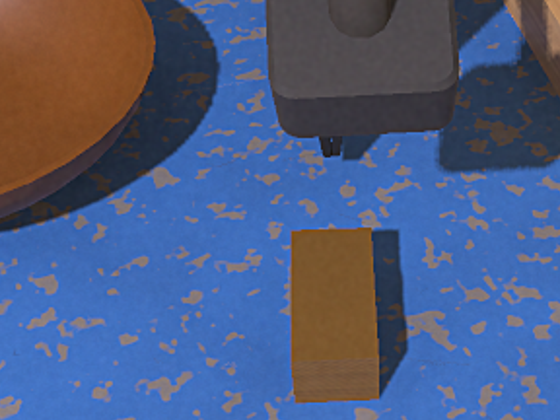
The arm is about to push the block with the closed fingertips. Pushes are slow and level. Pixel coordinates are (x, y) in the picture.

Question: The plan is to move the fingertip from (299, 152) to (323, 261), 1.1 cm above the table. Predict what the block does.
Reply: It slides along with almost no turn.

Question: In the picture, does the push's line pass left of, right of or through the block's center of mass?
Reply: Through it

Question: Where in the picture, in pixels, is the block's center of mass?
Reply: (334, 312)

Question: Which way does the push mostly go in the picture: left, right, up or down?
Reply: down
